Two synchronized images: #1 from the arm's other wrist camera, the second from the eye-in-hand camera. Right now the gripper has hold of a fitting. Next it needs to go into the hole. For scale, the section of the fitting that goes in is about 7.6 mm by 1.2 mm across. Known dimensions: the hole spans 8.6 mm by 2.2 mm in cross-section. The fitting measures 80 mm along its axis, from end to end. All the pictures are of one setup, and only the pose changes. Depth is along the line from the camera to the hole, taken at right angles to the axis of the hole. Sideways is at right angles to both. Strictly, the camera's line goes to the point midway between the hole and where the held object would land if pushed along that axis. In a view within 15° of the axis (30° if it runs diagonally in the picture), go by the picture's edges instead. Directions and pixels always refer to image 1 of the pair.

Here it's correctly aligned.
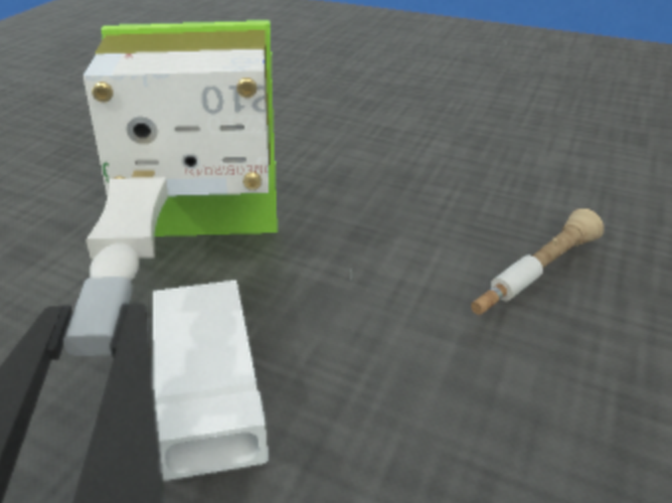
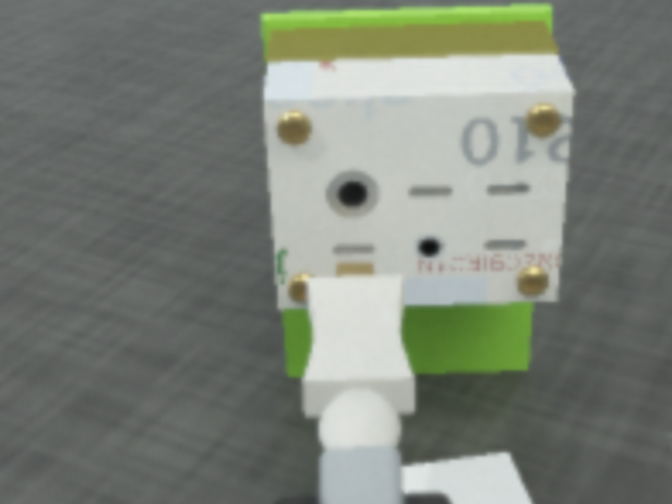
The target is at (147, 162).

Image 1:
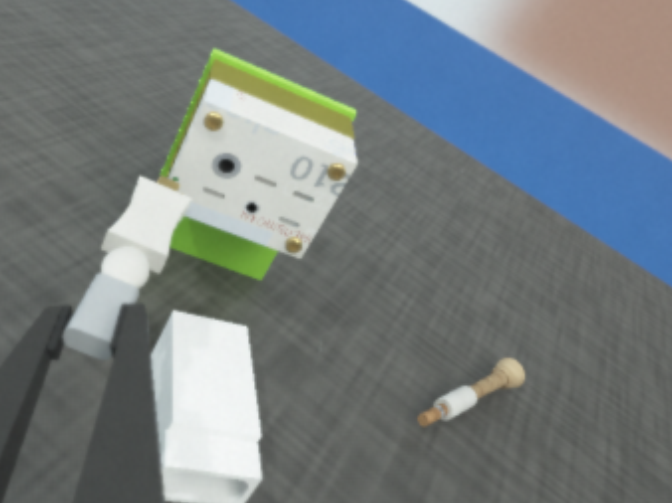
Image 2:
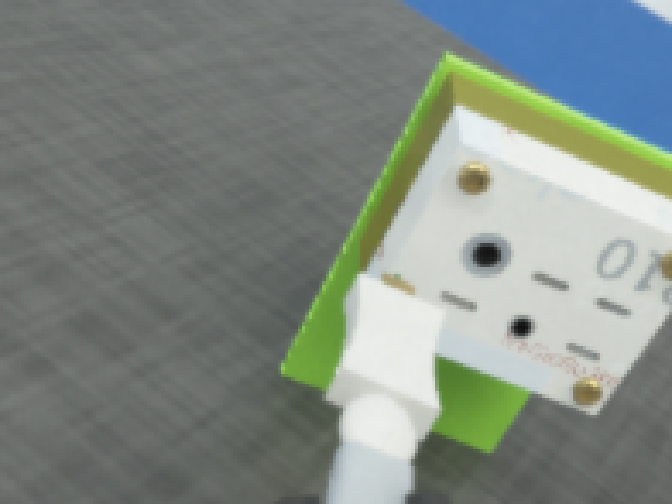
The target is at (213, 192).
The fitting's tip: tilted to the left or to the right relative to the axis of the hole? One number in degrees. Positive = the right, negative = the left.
5
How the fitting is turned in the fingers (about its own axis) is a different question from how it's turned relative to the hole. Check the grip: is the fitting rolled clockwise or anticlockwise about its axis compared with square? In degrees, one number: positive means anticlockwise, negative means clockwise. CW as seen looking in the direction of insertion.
-26
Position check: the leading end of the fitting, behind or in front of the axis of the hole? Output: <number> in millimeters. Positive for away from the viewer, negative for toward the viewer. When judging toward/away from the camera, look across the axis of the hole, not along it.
-7.4

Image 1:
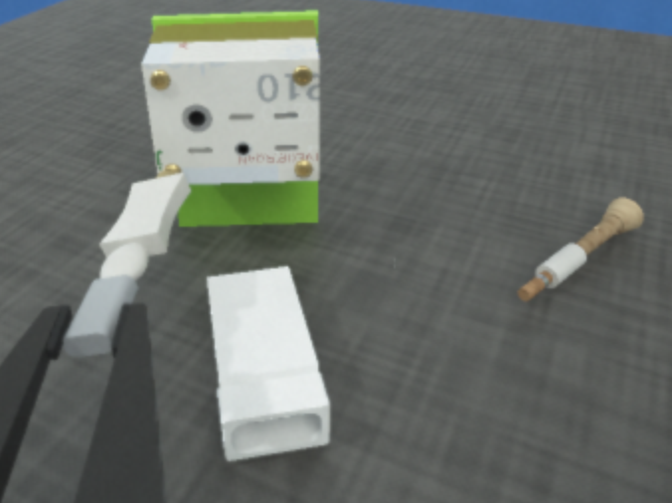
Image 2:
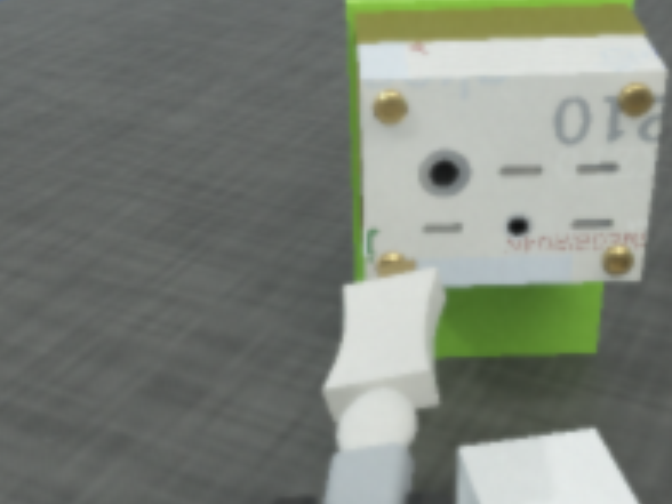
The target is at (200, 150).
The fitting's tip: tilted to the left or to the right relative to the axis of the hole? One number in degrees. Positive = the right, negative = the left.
6
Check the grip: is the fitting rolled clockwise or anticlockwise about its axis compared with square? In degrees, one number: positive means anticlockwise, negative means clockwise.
15
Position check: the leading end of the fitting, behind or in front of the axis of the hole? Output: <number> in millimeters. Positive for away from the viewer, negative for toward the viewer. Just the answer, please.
4.3

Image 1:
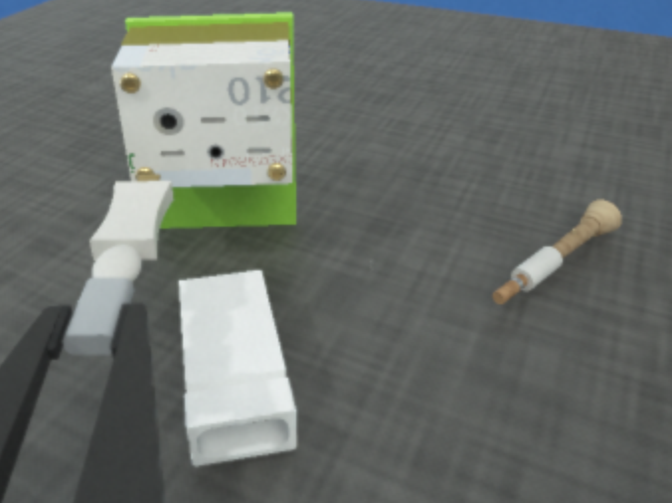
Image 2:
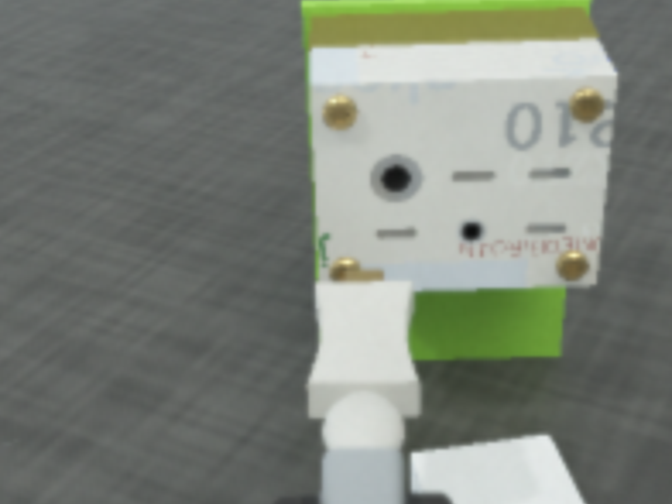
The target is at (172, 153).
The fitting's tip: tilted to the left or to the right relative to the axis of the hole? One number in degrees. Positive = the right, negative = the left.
2
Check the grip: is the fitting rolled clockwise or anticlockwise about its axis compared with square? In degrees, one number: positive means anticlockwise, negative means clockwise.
0
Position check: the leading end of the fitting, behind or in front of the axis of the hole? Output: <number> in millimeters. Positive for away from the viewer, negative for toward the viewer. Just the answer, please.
5.1

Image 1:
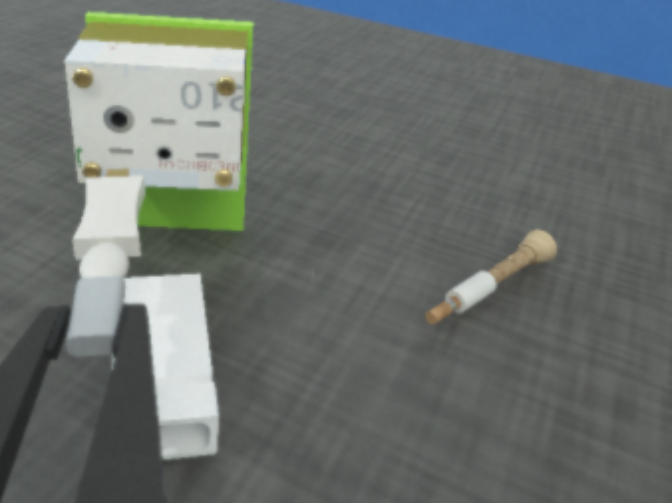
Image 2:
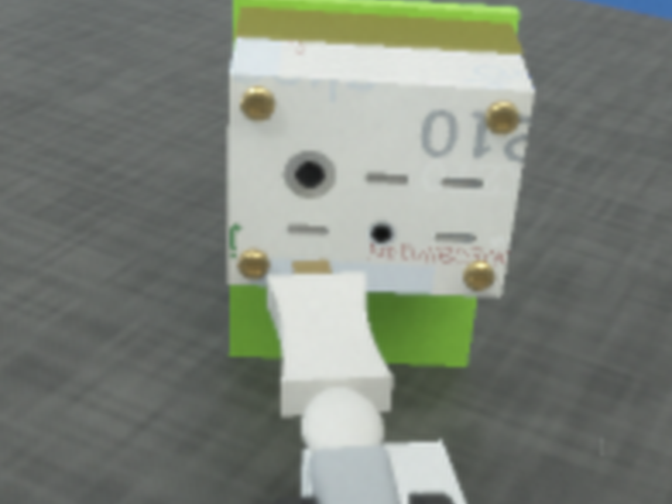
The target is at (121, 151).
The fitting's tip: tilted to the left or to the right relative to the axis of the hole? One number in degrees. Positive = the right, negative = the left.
-6
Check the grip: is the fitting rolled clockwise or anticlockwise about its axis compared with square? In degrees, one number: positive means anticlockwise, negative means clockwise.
-4
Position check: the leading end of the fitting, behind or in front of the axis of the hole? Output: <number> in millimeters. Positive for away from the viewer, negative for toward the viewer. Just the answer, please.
0.7

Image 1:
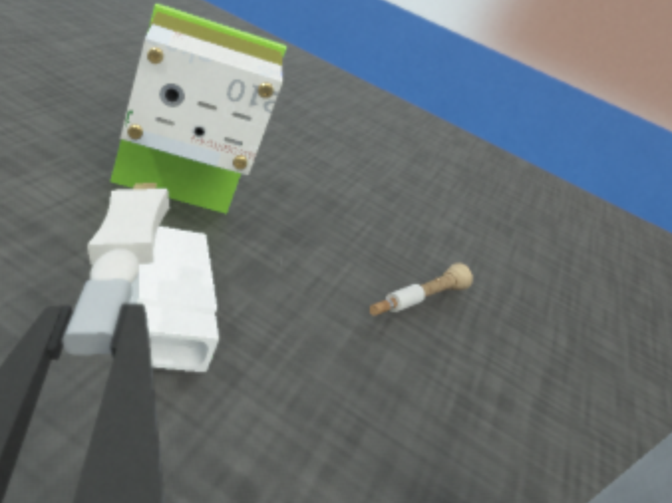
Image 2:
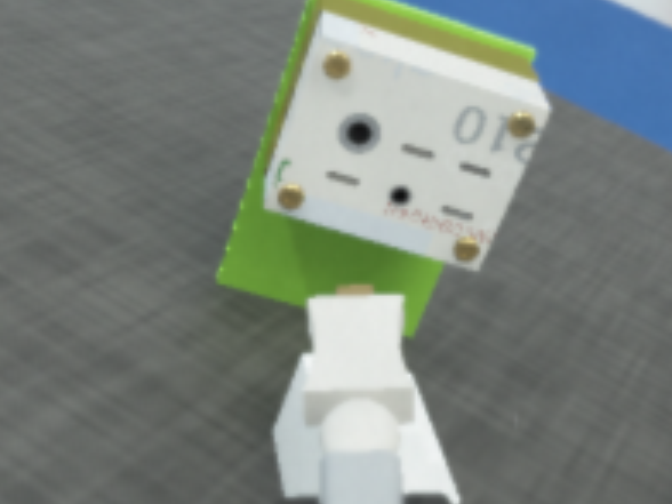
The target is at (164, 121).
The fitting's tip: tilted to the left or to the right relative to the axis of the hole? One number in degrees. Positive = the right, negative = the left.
1
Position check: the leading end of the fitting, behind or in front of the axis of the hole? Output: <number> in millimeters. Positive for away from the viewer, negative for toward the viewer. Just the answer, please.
-3.6
